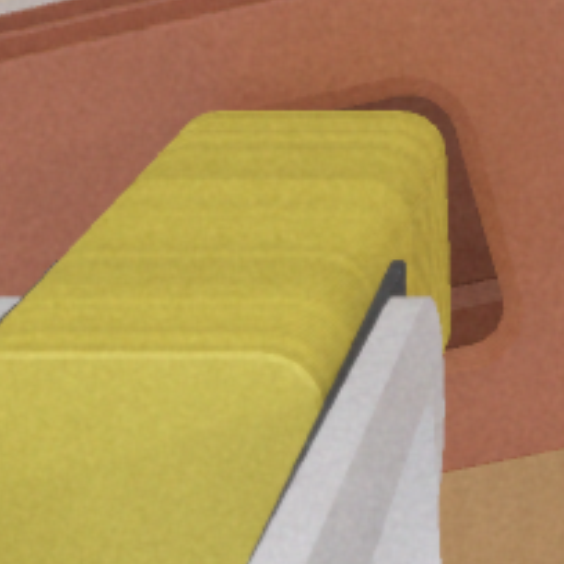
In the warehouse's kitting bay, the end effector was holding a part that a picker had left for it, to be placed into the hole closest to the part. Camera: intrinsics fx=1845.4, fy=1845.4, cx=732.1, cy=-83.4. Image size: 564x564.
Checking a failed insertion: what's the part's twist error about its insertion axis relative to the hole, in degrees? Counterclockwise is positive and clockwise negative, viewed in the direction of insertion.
-13.8°
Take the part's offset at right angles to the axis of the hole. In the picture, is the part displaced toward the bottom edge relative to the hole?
No
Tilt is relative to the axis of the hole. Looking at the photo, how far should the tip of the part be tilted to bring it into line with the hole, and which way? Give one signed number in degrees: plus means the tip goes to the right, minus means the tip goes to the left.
3.6°
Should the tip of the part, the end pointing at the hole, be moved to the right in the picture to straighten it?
Yes
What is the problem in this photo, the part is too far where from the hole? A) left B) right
A
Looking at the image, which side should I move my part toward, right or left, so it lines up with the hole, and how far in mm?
Right, 2.2 mm
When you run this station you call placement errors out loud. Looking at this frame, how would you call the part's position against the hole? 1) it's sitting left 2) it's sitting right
1
